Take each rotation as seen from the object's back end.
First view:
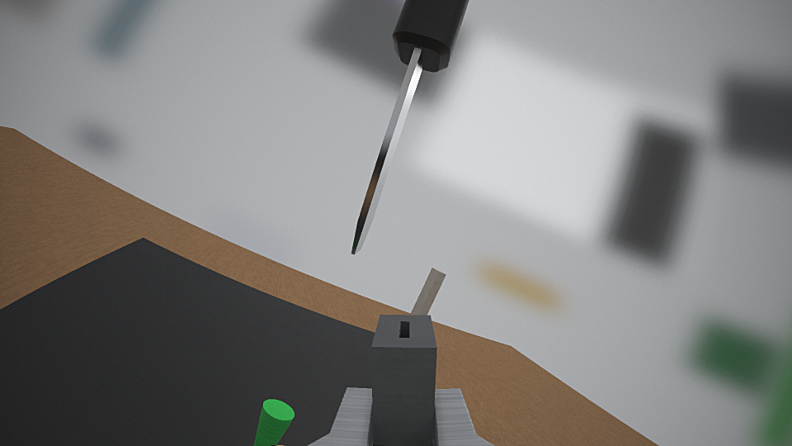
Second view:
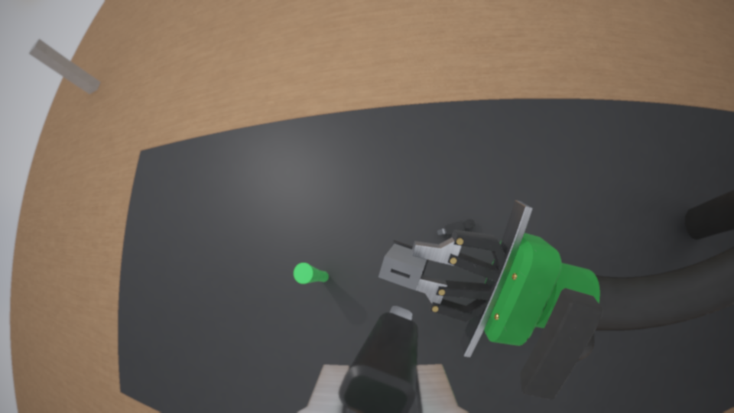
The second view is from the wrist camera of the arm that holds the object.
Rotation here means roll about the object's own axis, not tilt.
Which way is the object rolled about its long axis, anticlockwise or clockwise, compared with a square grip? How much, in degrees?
22° clockwise
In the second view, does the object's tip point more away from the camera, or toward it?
Away
